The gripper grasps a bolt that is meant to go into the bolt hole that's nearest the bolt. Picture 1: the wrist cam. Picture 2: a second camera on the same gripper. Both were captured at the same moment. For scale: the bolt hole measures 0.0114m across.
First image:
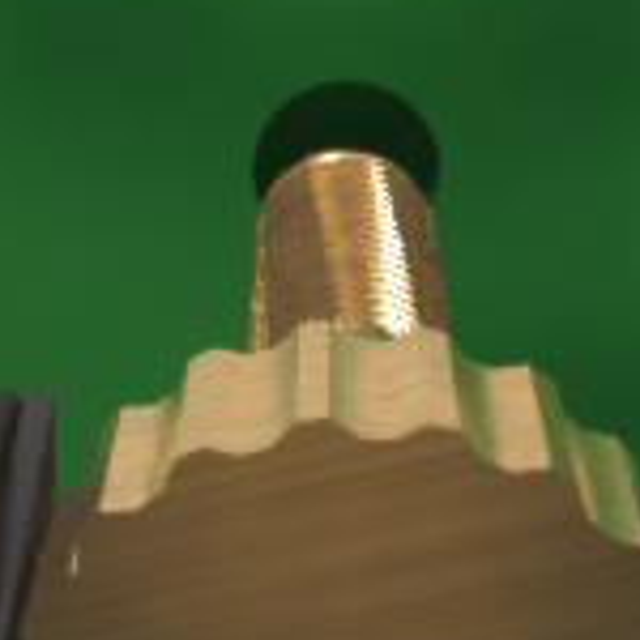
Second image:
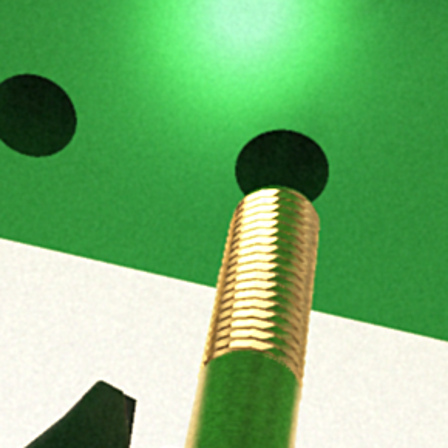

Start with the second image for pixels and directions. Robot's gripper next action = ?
It's lined up and straight, so push it straight in.
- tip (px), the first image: (345, 232)
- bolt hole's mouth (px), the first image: (346, 171)
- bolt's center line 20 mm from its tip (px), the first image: (348, 351)
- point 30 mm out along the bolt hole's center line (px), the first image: (349, 338)
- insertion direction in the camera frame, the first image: [0.12, -0.29, 0.95]
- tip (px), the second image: (275, 221)
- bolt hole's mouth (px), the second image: (281, 171)
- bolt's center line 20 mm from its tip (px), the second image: (258, 327)
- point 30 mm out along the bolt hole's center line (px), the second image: (259, 318)
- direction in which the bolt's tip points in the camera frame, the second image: [0.22, -0.63, 0.75]
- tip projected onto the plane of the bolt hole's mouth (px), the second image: (283, 170)
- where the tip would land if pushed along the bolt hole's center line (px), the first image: (344, 175)
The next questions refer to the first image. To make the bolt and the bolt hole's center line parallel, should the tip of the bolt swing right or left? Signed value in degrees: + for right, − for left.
0
